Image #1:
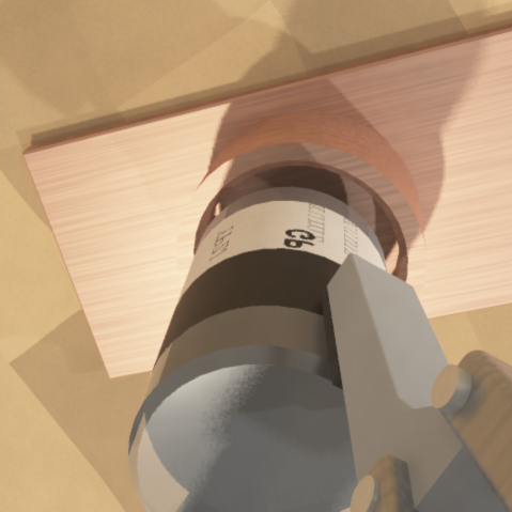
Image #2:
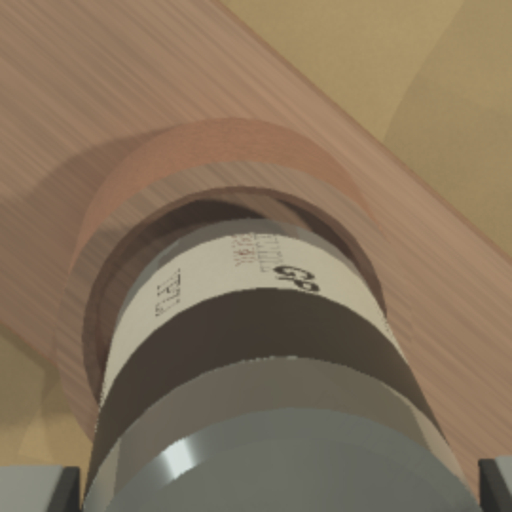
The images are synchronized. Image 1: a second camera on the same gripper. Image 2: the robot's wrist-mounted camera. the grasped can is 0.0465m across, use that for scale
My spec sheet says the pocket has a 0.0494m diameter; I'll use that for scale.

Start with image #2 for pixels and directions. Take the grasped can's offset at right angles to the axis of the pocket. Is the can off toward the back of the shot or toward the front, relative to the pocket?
Toward the back
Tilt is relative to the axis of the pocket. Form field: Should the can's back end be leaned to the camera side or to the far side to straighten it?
The back end should be leaned 3.6° to the far side.
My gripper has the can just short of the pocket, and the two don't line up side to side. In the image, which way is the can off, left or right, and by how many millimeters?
Right, 1.7 mm
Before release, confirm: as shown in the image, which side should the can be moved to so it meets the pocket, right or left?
Left
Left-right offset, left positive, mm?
-1.7 mm
